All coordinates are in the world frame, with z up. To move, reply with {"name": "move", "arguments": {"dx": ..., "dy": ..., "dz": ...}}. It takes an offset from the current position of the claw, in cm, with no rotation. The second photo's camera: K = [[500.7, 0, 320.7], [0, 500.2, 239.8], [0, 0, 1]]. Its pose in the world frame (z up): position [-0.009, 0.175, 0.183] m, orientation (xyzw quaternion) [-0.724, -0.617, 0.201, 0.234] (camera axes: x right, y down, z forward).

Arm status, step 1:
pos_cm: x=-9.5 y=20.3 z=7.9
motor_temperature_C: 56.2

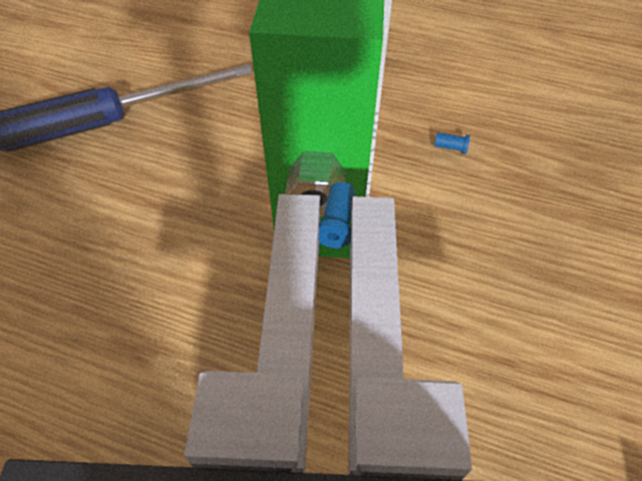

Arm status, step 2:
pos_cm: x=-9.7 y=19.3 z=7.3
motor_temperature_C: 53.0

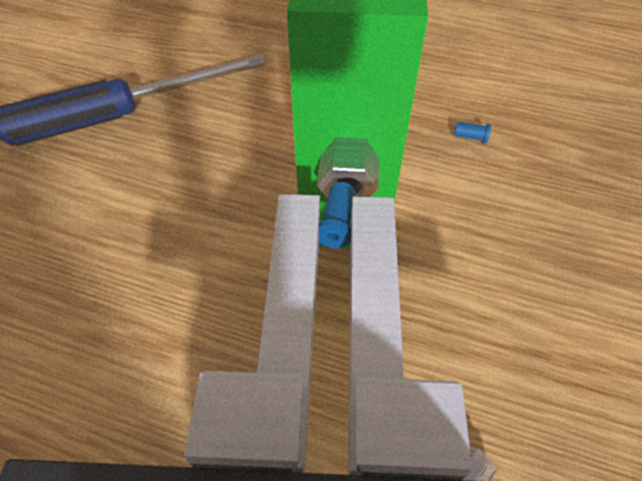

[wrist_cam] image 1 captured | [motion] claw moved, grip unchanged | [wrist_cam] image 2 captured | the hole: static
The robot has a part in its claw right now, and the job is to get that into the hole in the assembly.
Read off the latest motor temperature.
53.0 C

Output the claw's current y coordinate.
19.3

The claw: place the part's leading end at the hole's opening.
{"name": "move", "arguments": {"dx": -0.3, "dy": 0.2, "dz": -0.3}}
